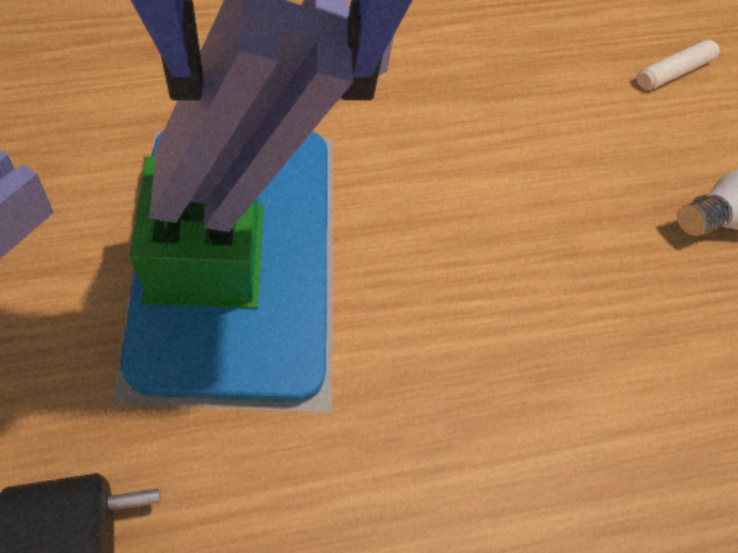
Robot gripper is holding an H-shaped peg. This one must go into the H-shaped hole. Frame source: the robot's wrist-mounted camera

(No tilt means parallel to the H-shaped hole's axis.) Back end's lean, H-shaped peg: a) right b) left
a
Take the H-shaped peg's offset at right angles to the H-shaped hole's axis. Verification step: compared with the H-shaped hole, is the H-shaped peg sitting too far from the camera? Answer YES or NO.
YES
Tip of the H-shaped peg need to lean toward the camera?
Yes
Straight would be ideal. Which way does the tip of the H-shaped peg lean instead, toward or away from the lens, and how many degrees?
Away from the lens, 7.8°
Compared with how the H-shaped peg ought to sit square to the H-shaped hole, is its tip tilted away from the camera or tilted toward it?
Away from the camera
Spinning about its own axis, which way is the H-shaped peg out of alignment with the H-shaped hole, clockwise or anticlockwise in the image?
It's out anticlockwise.
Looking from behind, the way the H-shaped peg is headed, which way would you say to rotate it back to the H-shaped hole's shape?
Clockwise.
